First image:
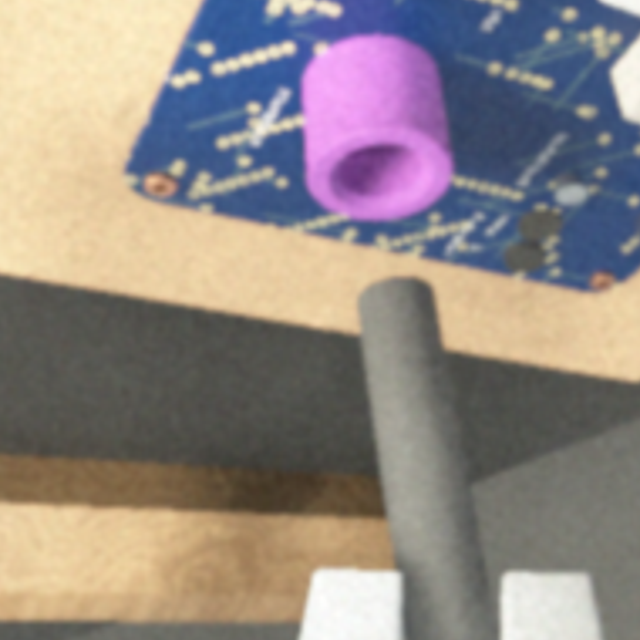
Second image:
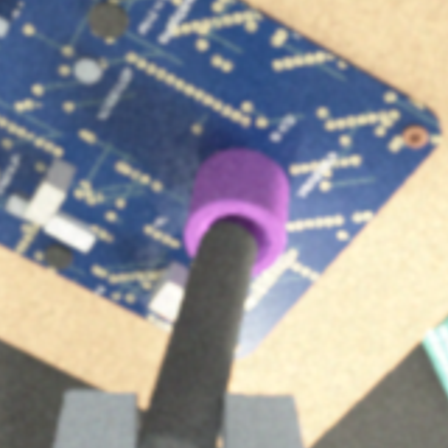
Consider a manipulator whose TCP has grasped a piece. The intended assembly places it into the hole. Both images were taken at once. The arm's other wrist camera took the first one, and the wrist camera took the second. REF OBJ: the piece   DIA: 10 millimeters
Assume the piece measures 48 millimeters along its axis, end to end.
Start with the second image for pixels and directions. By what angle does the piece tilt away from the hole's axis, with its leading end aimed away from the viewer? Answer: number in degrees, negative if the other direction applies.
7

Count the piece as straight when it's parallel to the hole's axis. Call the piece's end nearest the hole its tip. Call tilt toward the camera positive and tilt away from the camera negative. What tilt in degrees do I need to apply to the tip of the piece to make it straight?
+7°

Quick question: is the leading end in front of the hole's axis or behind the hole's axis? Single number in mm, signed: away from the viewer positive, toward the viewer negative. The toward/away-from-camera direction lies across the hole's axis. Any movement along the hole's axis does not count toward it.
-8.6
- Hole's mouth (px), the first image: (381, 177)
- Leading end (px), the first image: (394, 292)
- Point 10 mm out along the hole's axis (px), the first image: (388, 241)
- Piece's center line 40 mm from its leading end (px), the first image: (448, 618)
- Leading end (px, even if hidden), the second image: (227, 246)
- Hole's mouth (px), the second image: (234, 241)
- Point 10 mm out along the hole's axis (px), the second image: (228, 278)
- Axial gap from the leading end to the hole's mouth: 11.9 mm
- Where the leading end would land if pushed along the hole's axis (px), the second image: (234, 203)
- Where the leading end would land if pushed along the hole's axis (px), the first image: (386, 218)

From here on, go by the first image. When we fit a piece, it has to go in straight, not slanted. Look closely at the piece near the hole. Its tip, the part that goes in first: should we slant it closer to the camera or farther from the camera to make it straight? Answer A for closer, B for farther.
B

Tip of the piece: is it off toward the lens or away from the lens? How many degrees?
Toward the lens, 7°
